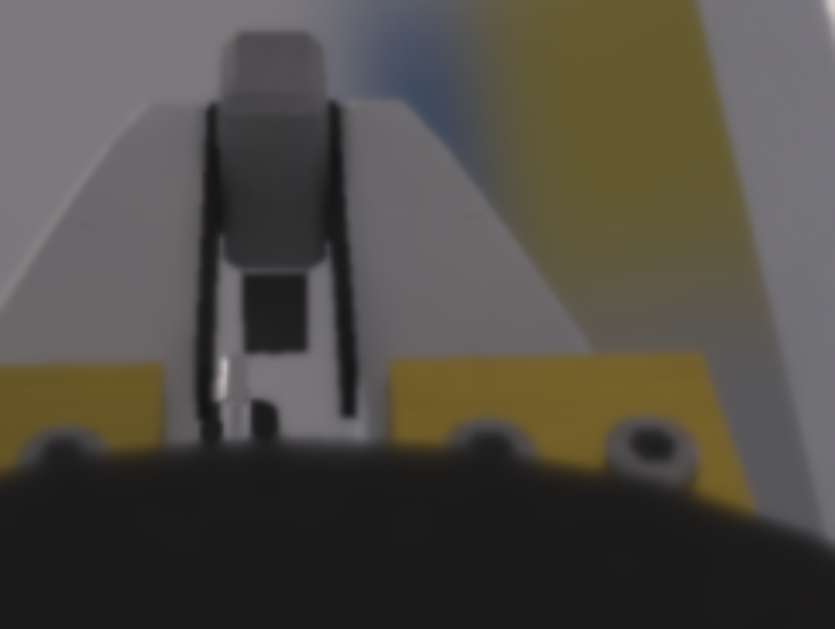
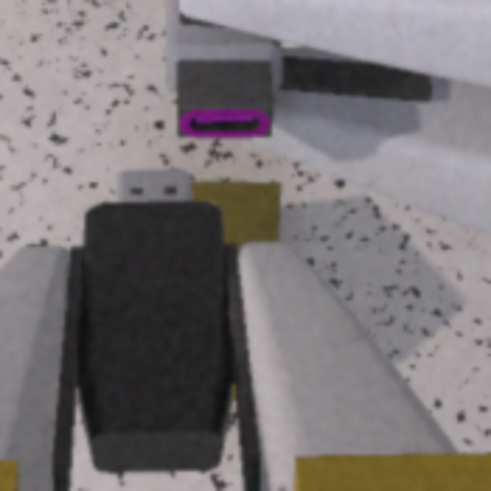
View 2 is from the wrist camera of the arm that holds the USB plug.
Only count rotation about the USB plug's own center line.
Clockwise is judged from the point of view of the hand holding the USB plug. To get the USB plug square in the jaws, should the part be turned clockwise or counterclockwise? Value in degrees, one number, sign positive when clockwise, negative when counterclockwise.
1
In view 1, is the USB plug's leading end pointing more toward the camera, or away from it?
toward
